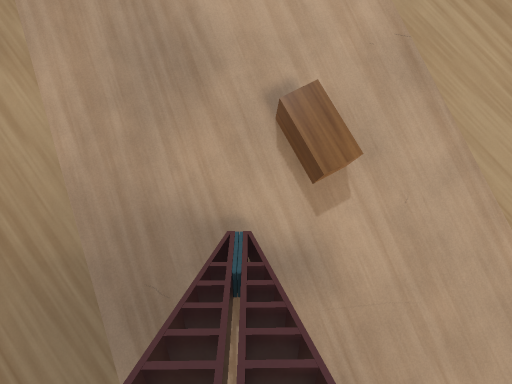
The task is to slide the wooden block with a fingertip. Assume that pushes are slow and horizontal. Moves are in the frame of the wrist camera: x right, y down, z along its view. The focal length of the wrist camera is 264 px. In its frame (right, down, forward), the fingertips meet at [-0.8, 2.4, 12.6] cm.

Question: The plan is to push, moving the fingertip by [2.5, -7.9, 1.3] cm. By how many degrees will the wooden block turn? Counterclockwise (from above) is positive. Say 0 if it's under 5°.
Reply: -17

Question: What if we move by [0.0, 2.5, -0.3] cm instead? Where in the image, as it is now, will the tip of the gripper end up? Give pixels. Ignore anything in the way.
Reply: [239, 297]
